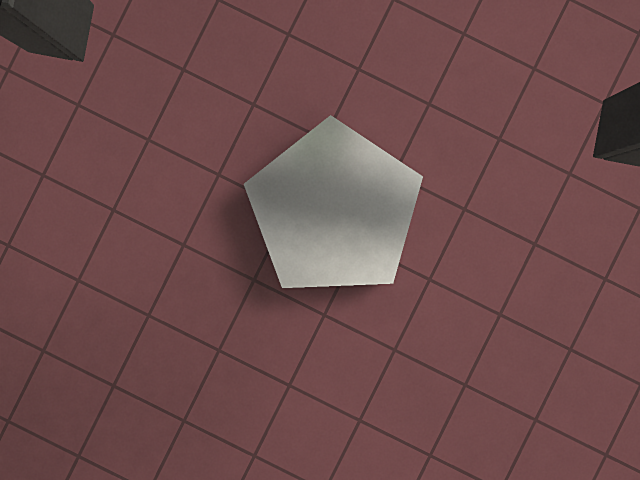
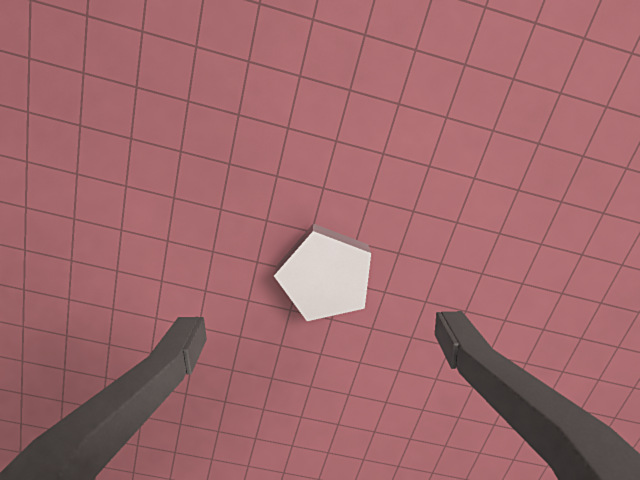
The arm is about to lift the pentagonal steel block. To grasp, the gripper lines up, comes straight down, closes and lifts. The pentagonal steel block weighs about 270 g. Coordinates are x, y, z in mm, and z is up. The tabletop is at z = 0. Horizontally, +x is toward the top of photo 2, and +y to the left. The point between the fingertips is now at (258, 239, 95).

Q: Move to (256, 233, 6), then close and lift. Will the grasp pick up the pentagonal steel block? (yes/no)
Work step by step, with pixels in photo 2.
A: Open fingertips: (252, 250) and (403, 247)
Their height above the table: 6 mm
Way in: clear.
The fingers overlap it by 9 mm from their tips.
Width at the pads: 48 mm
Once gripped, the pads press on it about 20° from head-on.
Weight: about 270 g
Center of mass: (325, 273), 16 mm horizontally from the middle of where it's gripped
The pads can hold that.
Answer: yes
